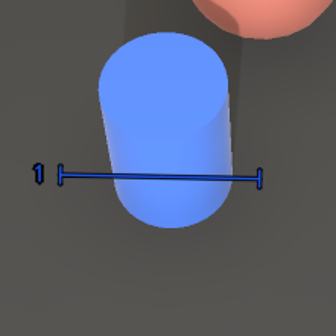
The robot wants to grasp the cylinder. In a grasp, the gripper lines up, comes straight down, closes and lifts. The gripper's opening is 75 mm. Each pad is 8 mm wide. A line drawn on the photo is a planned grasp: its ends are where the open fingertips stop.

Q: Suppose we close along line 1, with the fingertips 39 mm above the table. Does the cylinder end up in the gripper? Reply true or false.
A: false
